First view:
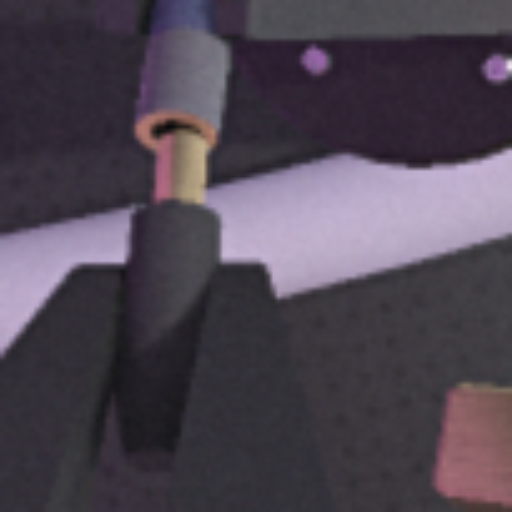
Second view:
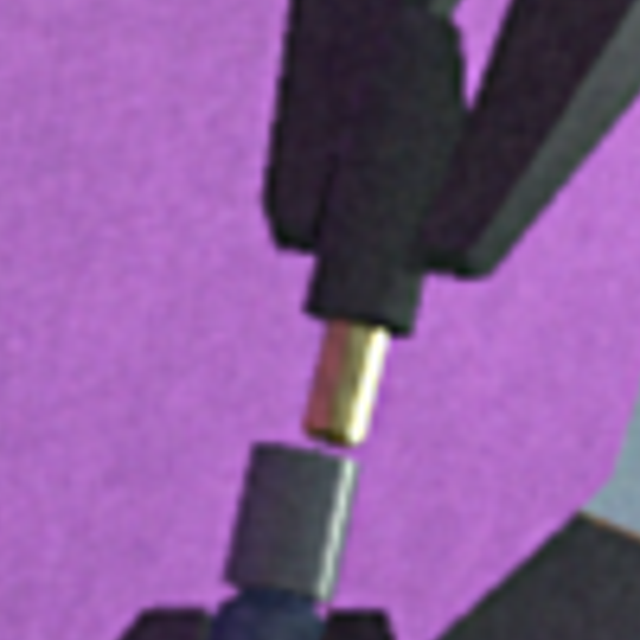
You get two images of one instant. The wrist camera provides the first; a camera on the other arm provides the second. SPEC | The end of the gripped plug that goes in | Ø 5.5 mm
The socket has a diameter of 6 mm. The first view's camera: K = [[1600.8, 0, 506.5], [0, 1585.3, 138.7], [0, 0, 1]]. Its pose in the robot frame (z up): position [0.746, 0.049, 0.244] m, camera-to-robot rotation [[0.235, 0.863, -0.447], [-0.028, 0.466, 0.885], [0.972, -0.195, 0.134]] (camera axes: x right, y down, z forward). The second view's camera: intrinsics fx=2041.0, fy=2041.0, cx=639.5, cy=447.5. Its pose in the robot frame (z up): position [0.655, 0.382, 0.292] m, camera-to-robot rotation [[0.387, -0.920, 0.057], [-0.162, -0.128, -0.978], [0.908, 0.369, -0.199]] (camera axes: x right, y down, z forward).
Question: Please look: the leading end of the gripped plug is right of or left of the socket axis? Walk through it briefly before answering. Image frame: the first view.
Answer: Leading end at [183, 138], socket at [176, 134]
Gap along the axis ≈ 1.7 mm
Pushed straight in, it lands at [185, 126]
Its miss has a component of 7.7 px right
Scale that way ≈ 8.79 px/mm
Offset = 7.7 / 8.79 = 0.9 mm
Answer: right

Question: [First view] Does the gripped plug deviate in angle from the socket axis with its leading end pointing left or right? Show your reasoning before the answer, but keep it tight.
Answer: Leading end at [183, 138]
30 mm back along its center line: [163, 378]
If it were straight, that would be at [149, 375]
The difference has a component of 14.3 px right
At about 9.72 px/mm, that's 14.3 / 9.72 = 1.5 mm
Its rear end leans asin(1.5 / 30) = 3° that way, so its leading end points left
Answer: left
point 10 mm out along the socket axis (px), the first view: [165, 206]
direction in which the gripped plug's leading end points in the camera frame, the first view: [-0.04, -0.85, 0.53]
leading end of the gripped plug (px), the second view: [328, 444]
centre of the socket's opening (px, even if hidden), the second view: [305, 456]
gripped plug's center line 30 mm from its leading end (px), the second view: [406, 120]
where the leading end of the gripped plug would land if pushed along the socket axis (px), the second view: [324, 462]
